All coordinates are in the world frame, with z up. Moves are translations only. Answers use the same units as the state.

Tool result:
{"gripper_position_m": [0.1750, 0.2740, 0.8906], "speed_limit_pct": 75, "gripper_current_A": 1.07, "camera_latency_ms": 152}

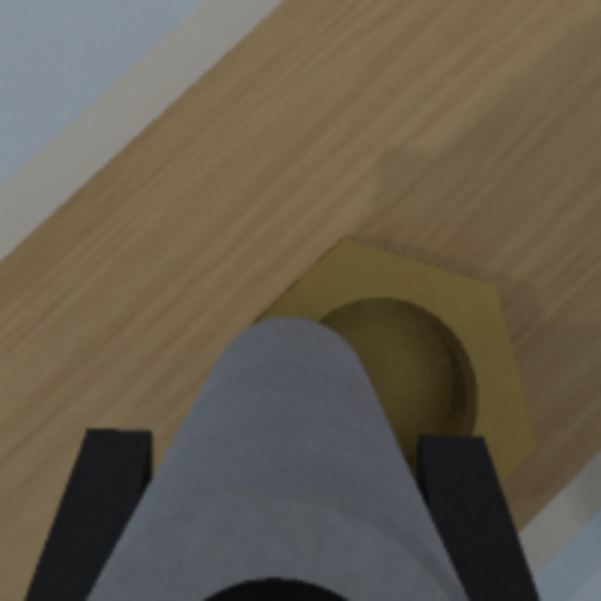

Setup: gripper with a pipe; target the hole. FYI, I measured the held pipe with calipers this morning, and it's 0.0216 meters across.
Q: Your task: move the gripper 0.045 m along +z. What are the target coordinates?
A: [0.1750, 0.2740, 0.9356]
